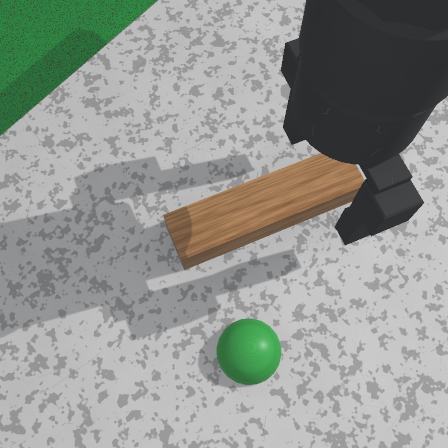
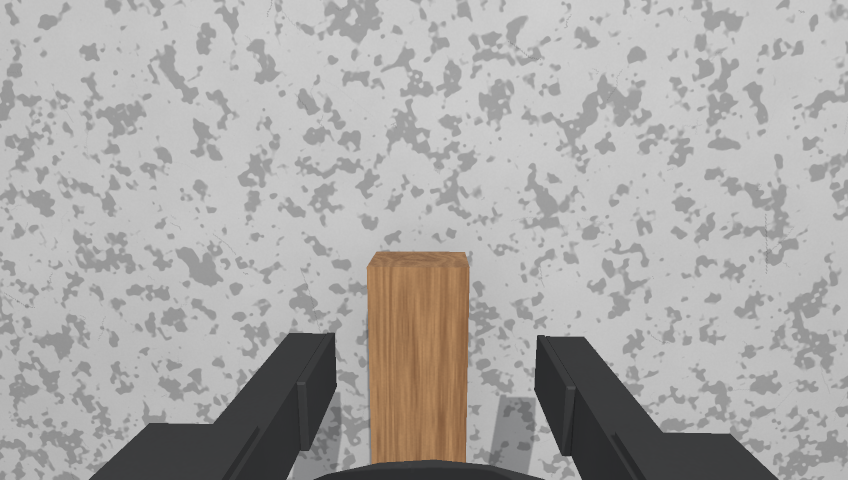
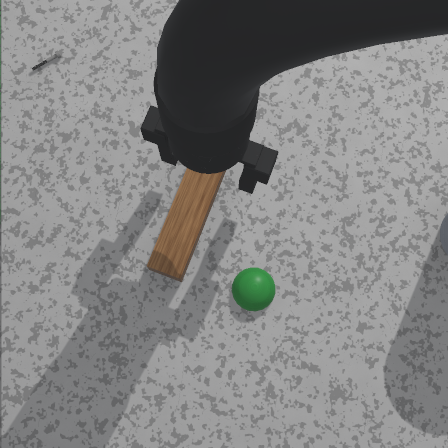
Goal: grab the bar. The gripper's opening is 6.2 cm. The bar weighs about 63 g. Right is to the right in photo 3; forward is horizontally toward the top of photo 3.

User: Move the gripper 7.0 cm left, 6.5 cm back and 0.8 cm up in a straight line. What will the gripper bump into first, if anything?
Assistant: Nothing
